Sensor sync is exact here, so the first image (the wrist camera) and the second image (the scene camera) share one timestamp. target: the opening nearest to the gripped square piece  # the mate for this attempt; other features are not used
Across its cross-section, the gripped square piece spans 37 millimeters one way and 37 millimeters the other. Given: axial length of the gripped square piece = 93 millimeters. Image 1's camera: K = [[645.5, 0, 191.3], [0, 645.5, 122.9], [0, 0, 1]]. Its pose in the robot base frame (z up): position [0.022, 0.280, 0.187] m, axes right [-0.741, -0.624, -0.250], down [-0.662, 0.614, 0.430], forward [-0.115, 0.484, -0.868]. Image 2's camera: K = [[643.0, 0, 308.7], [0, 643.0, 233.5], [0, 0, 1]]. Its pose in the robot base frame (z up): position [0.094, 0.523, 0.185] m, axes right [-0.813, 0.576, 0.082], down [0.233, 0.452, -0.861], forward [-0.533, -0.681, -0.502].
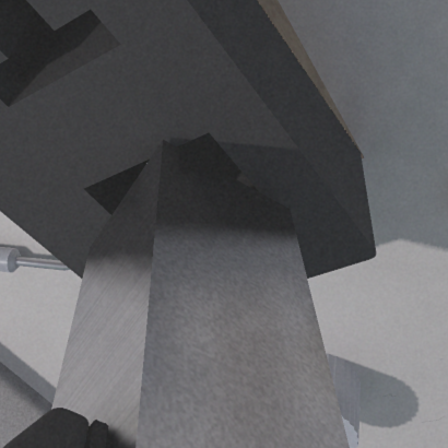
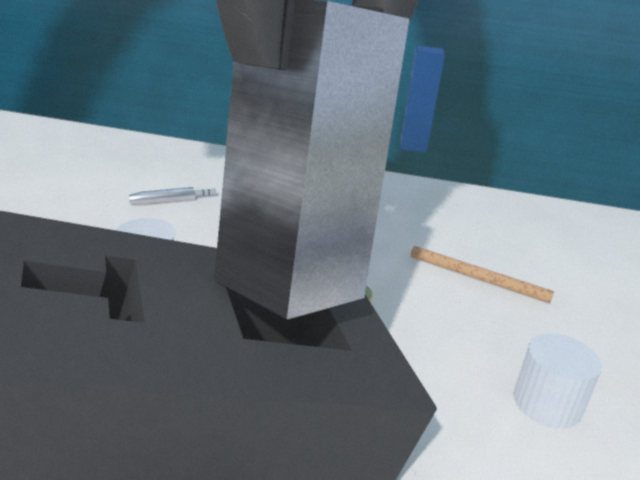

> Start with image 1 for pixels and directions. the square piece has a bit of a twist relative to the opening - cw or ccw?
ccw
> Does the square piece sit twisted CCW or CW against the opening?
It sits twisted 24.4° CCW.
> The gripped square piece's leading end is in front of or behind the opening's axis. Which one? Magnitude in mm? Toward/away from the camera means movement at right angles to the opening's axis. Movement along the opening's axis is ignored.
in front, 1.1 mm
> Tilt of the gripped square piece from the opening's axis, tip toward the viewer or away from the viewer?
away
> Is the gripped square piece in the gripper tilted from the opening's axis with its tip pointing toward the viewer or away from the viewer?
away
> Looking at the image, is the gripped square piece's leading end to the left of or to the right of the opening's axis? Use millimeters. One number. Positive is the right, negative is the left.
0.8
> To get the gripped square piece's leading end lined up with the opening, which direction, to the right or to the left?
left
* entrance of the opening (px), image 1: [187, 209]
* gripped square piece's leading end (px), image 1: [188, 228]
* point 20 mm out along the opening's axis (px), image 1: [179, 271]
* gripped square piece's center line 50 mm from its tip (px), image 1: [186, 385]
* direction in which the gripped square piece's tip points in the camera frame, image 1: [0.00, -0.43, 0.90]
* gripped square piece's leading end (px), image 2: [289, 288]
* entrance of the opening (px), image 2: [283, 308]
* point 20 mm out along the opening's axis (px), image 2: [304, 261]
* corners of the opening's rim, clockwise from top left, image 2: [219, 269], [316, 284], [352, 350], [243, 338]
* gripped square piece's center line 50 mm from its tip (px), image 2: [307, 145]
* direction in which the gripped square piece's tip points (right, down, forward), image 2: [-0.13, 0.95, 0.27]
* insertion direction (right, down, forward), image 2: [-0.36, 0.85, 0.39]
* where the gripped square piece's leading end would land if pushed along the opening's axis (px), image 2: [281, 306]
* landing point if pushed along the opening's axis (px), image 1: [190, 206]
